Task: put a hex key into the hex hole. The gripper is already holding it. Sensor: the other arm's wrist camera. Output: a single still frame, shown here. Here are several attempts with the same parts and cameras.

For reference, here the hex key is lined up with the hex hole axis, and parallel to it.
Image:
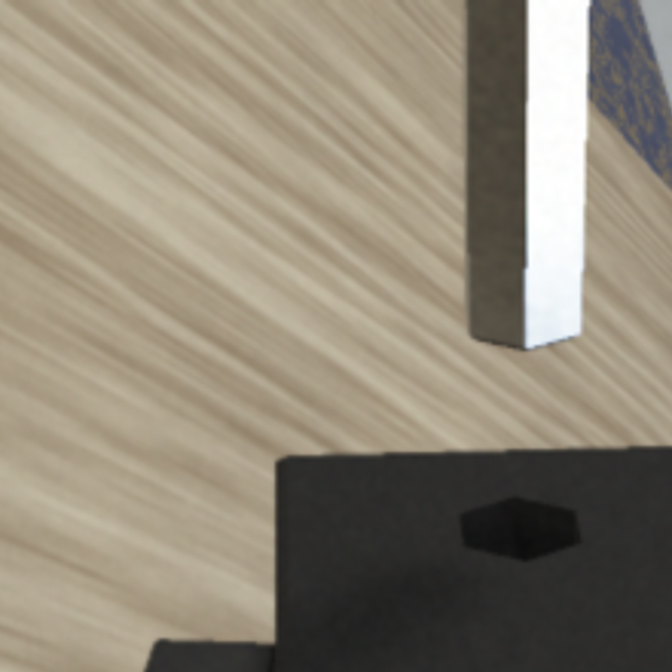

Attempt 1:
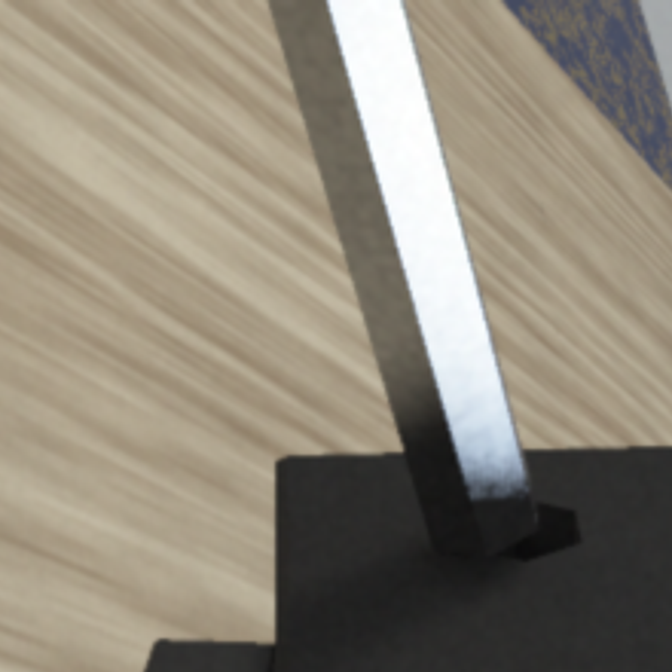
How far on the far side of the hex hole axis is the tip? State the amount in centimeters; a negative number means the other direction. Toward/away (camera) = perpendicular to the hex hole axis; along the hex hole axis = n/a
-0.25

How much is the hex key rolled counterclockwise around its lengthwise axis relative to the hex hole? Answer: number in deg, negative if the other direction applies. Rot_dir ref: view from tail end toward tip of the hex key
-1.8

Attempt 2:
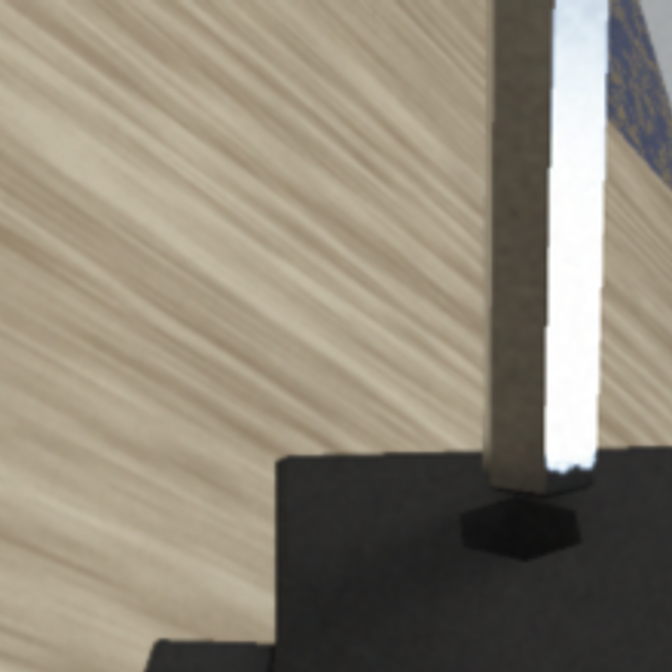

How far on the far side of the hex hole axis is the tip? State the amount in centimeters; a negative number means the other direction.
0.18

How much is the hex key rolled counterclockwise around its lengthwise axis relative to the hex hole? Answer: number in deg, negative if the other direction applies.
2.2

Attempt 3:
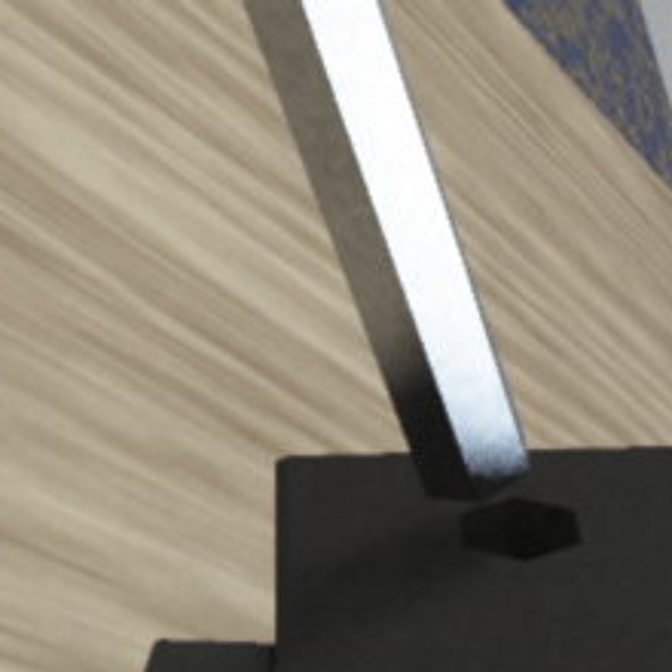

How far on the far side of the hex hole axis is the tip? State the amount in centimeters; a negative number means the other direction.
-0.01

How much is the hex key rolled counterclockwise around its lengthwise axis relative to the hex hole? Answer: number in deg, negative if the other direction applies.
-1.3

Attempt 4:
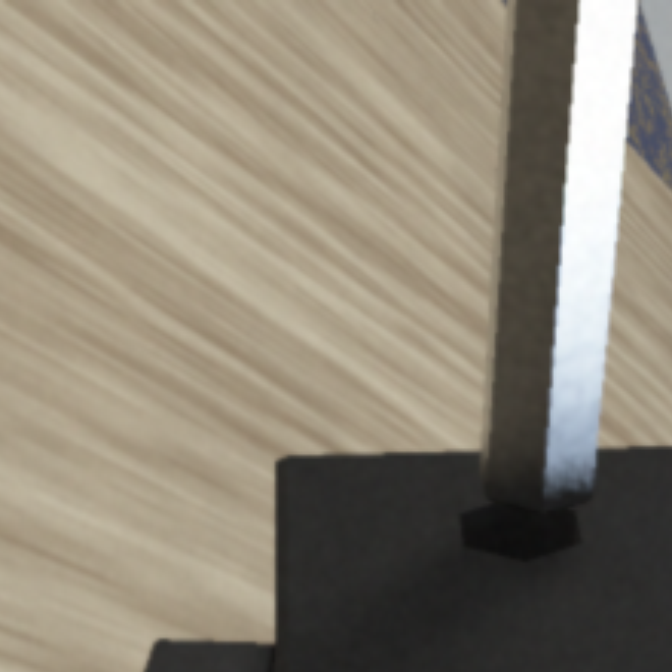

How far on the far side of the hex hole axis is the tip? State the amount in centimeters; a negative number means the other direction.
-0.10

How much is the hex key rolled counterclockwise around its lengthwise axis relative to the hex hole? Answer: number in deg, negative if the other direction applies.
1.7

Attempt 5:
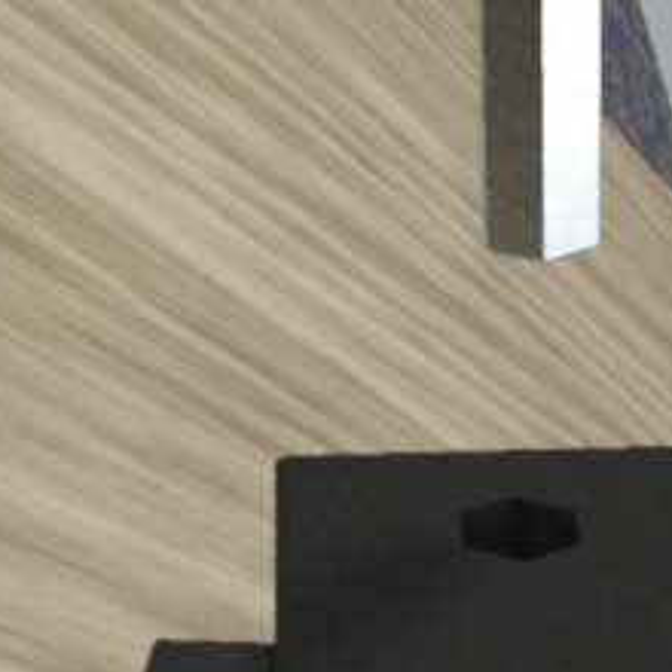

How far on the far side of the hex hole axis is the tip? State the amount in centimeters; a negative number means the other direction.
0.45

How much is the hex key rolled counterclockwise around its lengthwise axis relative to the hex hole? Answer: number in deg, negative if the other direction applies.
0.9
